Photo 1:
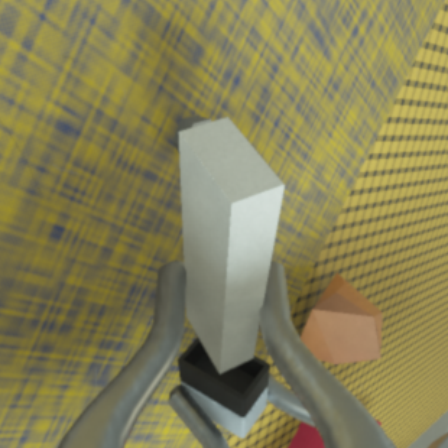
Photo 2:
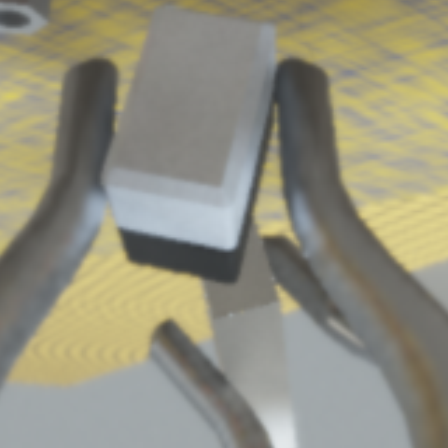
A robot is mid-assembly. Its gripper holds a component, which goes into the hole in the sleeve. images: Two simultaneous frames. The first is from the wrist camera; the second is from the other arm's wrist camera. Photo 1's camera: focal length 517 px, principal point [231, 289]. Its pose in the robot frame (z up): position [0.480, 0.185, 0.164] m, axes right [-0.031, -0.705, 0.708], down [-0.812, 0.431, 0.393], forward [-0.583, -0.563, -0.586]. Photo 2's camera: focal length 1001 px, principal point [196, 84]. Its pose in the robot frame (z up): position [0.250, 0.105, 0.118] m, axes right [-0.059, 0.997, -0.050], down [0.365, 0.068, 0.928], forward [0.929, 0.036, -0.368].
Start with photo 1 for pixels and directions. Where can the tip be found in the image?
[219, 336]
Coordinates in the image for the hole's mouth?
[223, 362]
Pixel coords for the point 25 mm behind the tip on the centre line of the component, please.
[222, 280]
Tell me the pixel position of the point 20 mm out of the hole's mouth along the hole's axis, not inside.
[223, 319]
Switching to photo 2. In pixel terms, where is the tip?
[229, 250]
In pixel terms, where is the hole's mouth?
[202, 188]
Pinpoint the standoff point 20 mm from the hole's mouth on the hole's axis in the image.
[209, 247]
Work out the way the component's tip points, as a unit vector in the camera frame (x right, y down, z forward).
[-0.11, -0.62, -0.77]
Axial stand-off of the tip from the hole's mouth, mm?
17 mm
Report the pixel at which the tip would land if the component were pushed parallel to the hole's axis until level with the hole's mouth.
[226, 200]
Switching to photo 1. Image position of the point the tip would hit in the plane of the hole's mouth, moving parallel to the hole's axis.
[219, 372]
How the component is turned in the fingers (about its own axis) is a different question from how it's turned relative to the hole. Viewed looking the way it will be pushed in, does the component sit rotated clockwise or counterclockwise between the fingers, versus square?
counterclockwise
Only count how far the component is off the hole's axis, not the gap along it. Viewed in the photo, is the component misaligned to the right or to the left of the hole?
Left
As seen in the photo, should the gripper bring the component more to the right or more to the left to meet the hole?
It should bring it more to the right.
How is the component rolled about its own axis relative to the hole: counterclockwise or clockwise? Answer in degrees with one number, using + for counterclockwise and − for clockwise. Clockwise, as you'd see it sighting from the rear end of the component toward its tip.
-27
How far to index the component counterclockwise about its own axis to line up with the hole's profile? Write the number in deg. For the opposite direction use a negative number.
27
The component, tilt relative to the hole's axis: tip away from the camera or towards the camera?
away
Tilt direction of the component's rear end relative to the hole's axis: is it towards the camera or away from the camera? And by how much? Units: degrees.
8° towards
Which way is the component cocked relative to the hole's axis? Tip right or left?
left
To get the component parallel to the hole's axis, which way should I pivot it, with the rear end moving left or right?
left
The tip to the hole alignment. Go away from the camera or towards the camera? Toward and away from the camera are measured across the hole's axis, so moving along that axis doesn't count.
away
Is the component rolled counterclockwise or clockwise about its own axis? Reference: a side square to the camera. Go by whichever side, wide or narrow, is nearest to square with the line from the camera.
counterclockwise
